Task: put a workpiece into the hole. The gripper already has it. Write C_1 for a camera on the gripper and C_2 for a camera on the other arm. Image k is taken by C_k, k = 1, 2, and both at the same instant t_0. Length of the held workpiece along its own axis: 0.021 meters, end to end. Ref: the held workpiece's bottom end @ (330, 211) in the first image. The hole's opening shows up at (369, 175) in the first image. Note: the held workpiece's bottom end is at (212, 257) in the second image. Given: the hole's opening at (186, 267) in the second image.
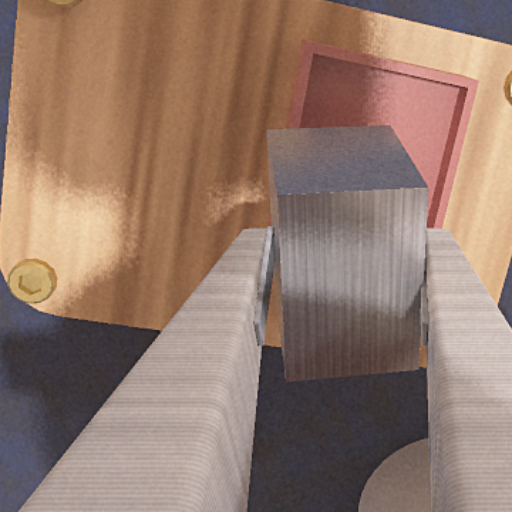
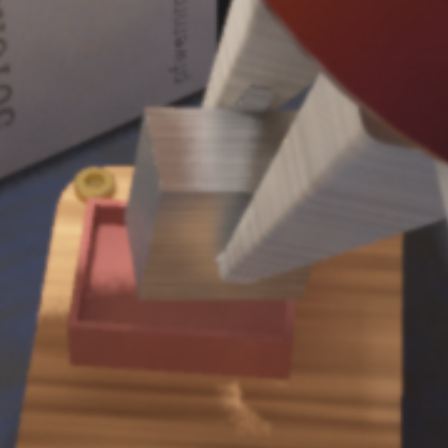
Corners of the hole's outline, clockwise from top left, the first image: (313, 53), (468, 87), (419, 283), (274, 260)
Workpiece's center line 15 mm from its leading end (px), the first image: (346, 264)
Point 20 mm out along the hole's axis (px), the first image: (392, 209)
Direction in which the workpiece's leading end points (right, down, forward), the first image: [-0.18, -0.47, 0.86]
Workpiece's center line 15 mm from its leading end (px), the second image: (232, 181)
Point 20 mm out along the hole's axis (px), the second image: (186, 173)
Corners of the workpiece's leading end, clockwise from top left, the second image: (124, 217), (281, 218), (302, 299), (138, 300)
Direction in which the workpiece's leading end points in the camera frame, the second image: [-0.17, 0.63, 0.76]
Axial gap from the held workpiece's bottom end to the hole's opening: 9.4 mm
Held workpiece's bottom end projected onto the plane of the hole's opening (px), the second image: (211, 300)
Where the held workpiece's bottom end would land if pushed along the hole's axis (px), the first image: (324, 195)

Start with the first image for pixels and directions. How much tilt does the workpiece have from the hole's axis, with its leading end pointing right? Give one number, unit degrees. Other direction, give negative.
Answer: -2

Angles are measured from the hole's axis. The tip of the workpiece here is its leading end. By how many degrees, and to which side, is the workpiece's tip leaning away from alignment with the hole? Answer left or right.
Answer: 2 degrees, left

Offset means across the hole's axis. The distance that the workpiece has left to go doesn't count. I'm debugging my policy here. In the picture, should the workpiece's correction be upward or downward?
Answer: Upward

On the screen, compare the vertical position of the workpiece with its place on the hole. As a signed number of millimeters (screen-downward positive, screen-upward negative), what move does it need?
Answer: -2.7 mm

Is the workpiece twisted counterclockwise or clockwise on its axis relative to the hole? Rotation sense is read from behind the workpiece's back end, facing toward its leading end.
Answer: Counterclockwise

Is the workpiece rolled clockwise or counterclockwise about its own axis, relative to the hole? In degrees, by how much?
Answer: Counterclockwise, 13 degrees

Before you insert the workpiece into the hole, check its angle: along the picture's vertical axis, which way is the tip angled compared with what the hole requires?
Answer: Up

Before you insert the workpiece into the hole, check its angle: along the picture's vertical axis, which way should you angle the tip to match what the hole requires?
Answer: Down

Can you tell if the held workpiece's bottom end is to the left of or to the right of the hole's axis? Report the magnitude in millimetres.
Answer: Left, 6.6 mm

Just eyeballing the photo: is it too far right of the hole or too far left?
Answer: It's too far left.
